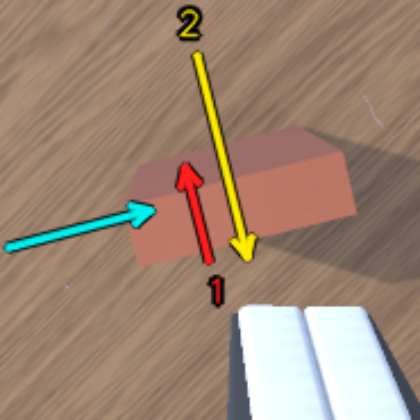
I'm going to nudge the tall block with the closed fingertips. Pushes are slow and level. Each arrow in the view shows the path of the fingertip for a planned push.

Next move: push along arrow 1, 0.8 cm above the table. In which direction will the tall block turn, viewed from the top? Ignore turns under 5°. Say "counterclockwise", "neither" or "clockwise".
clockwise
